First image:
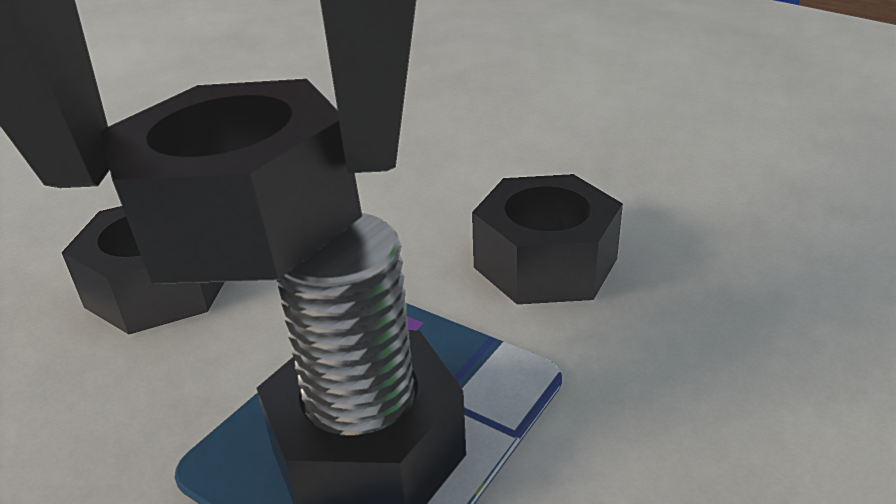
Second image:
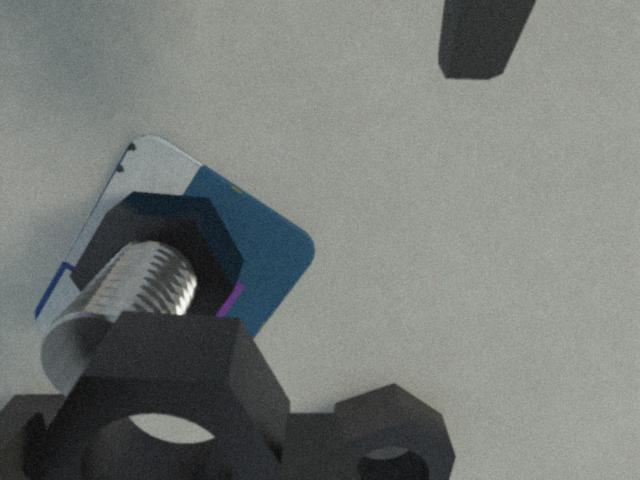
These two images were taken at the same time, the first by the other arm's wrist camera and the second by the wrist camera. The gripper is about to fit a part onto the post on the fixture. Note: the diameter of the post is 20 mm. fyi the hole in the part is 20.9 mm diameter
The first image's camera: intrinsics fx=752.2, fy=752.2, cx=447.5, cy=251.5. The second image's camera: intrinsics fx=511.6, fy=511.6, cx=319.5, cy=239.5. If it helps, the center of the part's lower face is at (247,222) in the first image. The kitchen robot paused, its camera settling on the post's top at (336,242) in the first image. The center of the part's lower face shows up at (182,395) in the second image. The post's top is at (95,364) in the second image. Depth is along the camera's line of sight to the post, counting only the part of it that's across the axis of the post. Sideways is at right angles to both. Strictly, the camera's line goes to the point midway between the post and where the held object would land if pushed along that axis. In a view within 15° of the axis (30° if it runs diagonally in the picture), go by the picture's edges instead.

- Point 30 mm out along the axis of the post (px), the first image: (306,51)
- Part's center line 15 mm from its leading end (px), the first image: (223,136)
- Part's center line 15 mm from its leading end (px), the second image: (161,463)
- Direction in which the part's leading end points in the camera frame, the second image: [-0.04, -0.37, 0.93]
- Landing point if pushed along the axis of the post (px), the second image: (183,391)
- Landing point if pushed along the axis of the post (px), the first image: (249,227)
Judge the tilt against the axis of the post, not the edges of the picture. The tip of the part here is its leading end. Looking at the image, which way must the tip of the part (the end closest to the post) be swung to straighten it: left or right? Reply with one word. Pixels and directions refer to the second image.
right
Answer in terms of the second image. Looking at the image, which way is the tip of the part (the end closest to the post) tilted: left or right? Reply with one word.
left
